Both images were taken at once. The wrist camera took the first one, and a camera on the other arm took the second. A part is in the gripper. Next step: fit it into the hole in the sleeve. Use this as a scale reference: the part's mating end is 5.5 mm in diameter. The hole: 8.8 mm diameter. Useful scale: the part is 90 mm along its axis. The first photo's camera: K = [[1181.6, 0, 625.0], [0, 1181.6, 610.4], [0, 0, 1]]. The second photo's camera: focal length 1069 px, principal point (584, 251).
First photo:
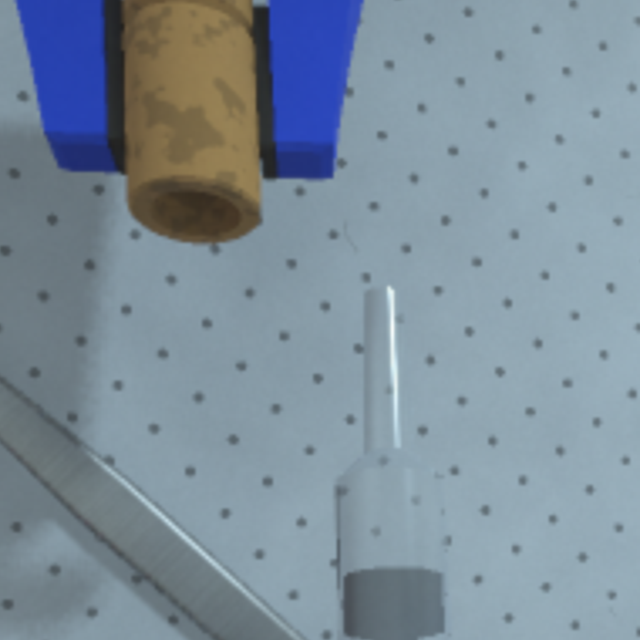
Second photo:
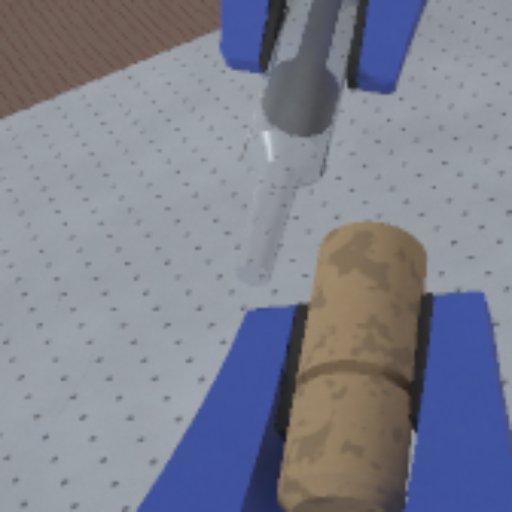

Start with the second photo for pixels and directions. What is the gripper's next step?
Tilt the part's back end 2.2 deg to the left, pivoting on its leading end. Move the part 14.0 mm to the right and 14.7 mm nearer to the camera. Then slide it straight in.
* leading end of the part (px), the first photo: (383, 296)
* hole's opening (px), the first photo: (195, 214)
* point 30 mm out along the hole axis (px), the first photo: (204, 498)
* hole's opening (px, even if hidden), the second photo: (374, 253)
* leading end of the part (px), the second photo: (252, 275)
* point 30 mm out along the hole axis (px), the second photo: (396, 84)
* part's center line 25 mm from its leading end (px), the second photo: (289, 142)
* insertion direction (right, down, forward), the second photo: [0.02, 0.78, -0.63]
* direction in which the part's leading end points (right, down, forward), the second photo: [-0.01, 0.76, -0.65]
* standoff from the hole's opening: 4.7 mm
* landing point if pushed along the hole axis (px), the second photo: (246, 304)
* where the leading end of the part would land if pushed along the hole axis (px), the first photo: (381, 257)
